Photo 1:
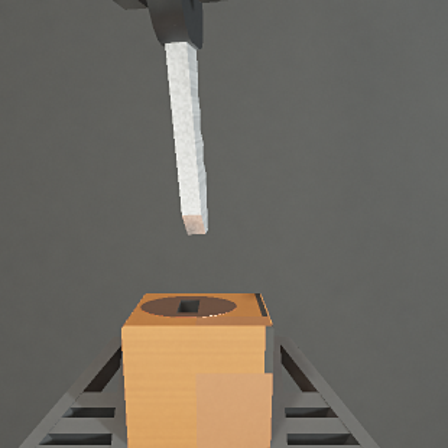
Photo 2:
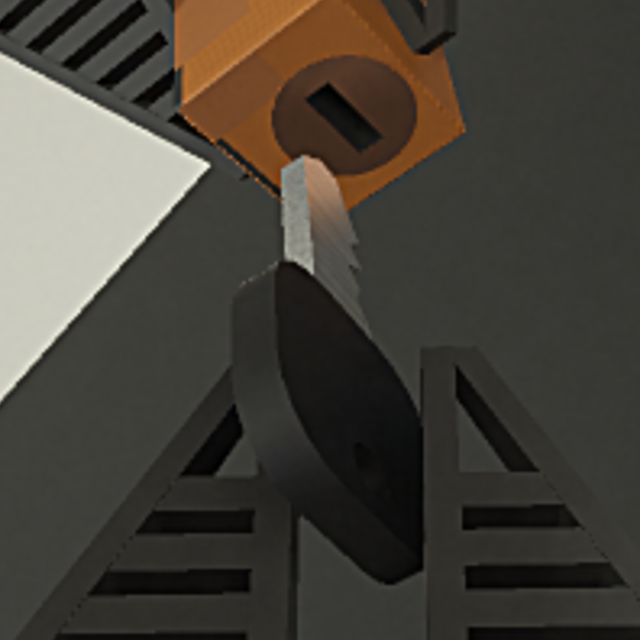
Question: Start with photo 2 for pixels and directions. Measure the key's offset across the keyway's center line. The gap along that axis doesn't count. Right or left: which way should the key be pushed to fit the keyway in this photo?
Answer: It should be pushed to the right.

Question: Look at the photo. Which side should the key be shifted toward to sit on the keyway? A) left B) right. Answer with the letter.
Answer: B

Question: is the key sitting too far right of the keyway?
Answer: no

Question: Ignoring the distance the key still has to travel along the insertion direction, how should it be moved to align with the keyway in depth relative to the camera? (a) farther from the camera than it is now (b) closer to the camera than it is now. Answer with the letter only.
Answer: a

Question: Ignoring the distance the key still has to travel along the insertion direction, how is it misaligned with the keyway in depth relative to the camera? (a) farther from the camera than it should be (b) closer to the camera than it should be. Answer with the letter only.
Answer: b

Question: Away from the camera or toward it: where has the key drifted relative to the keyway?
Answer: Toward it

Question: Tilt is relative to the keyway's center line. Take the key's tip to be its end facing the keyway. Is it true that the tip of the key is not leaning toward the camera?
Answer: Yes

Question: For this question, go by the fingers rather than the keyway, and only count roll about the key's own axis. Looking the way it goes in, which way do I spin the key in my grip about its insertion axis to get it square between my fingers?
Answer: Clockwise

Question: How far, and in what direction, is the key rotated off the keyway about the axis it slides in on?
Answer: 6 degrees clockwise

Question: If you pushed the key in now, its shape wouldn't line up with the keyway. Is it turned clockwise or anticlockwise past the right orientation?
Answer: It's turned clockwise past it.
